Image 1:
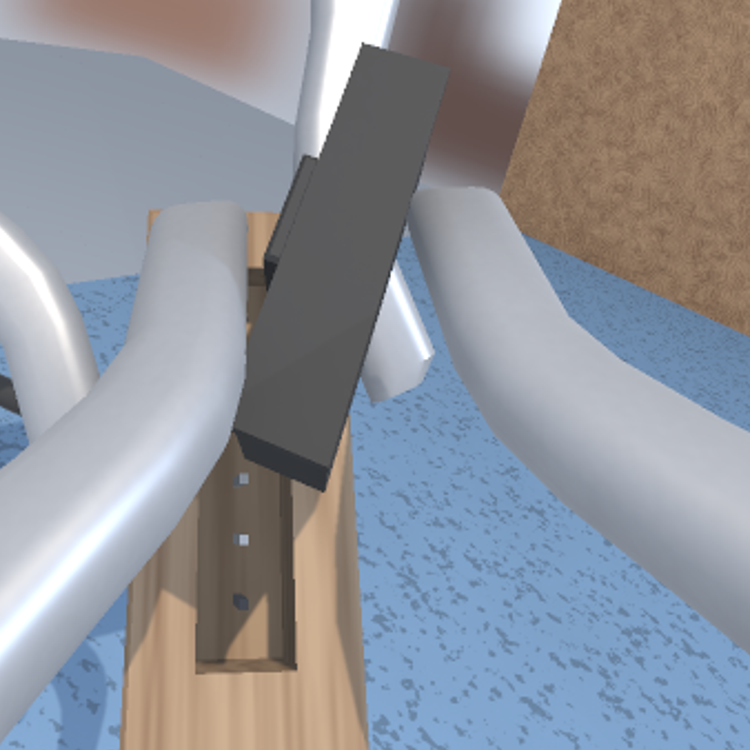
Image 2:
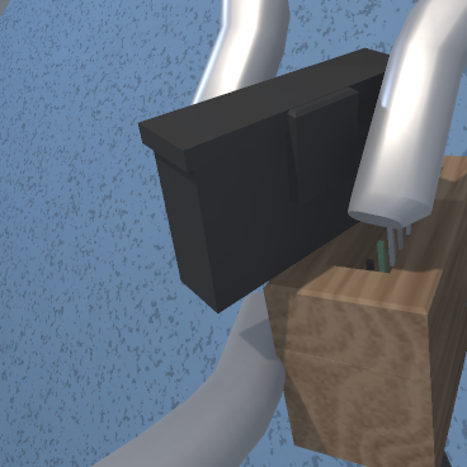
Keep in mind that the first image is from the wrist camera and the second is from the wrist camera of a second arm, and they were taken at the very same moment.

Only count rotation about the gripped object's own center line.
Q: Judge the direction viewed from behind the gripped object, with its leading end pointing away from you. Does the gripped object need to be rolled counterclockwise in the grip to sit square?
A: Yes

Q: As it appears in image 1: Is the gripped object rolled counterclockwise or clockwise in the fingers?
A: Clockwise

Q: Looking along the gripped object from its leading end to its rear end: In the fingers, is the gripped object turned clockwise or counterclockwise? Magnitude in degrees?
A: Counterclockwise, 24°

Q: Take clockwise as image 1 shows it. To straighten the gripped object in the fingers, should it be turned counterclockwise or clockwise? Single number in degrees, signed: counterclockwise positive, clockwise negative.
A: +24
